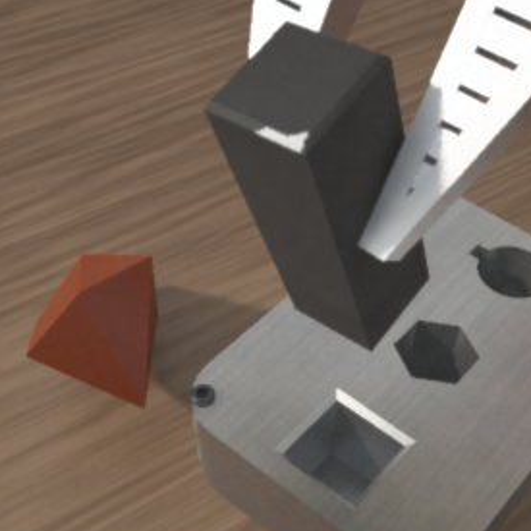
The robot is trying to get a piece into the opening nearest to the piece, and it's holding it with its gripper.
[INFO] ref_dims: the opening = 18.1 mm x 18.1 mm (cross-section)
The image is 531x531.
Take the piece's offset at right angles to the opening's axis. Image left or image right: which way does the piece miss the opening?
Image left

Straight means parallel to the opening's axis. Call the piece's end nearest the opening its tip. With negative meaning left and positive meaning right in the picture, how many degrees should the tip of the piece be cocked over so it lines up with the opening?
-15°

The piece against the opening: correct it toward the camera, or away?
toward the camera

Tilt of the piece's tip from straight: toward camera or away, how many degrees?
Away, 11°

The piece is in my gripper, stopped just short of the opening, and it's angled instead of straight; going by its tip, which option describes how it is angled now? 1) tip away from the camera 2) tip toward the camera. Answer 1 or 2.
1
